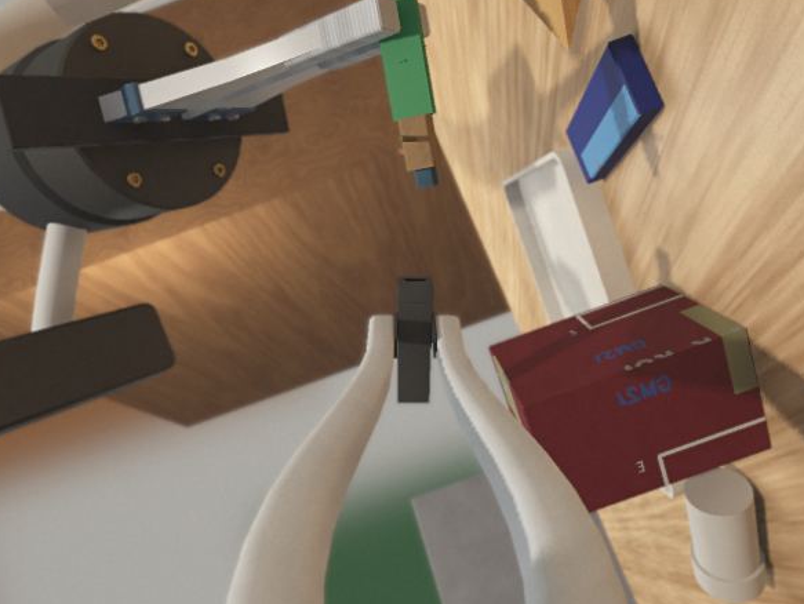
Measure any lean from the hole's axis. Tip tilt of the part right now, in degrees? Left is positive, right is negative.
-11°

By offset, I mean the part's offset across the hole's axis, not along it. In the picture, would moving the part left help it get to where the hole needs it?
Yes

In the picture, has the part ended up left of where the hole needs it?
No

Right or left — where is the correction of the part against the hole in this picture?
Left

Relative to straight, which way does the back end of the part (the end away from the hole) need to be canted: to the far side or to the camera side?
Camera side

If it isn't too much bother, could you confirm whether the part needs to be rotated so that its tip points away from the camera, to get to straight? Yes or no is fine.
Yes
